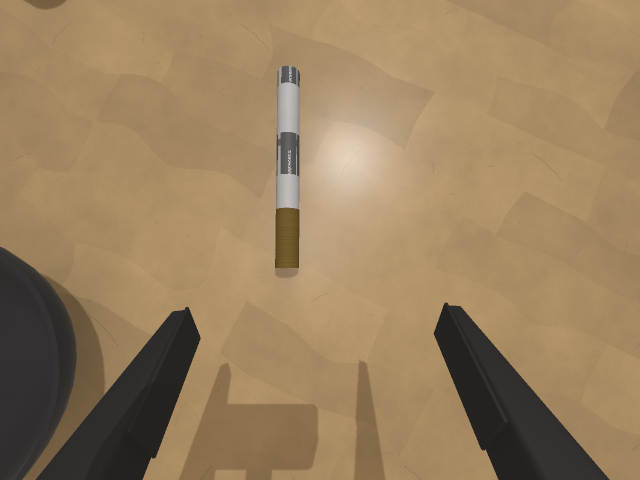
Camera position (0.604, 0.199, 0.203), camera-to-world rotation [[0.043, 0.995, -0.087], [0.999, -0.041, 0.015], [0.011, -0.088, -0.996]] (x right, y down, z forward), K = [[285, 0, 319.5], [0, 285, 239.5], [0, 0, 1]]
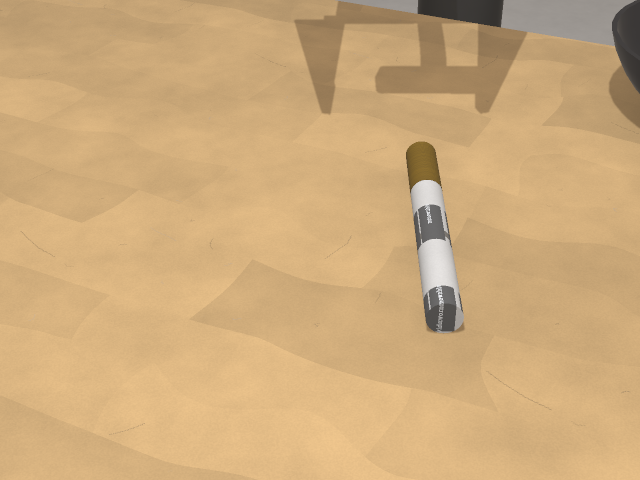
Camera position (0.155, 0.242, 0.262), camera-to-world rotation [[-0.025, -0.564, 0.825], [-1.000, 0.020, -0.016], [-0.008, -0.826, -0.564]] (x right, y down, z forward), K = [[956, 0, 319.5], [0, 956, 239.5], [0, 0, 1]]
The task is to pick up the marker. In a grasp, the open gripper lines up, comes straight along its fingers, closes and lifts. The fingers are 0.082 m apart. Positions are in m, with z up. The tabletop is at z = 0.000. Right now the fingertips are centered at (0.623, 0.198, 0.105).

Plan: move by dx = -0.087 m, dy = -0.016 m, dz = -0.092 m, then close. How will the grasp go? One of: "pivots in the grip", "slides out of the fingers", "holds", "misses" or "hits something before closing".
holds
